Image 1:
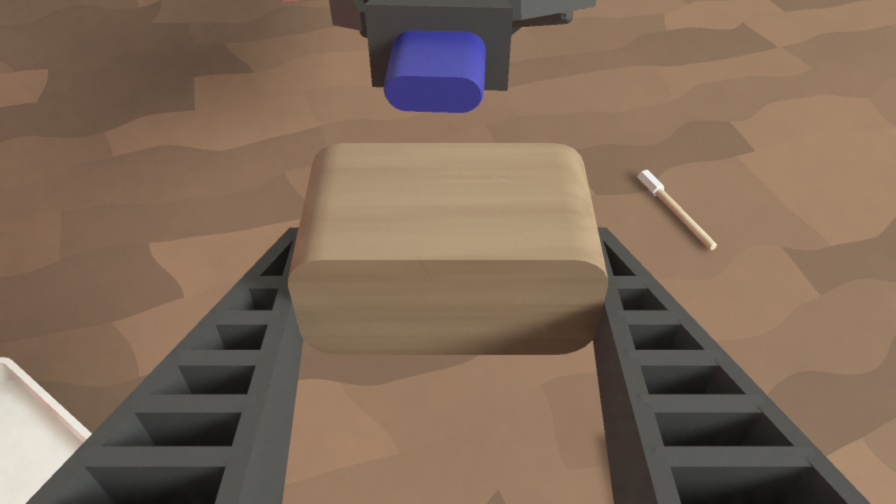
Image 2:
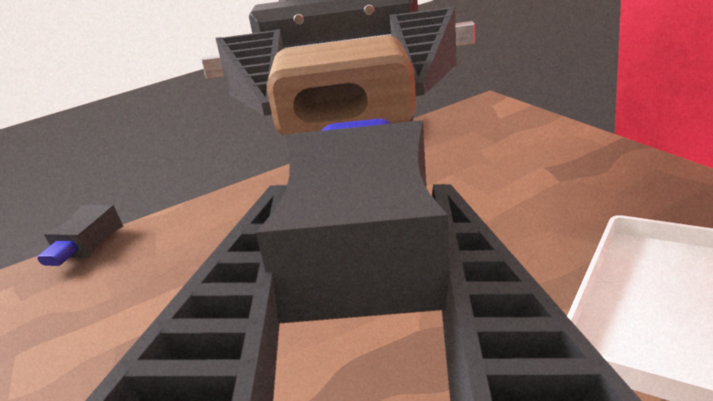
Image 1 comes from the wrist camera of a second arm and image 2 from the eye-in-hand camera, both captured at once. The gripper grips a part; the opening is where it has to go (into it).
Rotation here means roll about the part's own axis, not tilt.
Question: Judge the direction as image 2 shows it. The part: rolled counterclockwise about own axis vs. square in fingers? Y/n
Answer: Yes

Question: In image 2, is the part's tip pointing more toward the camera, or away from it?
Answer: Away
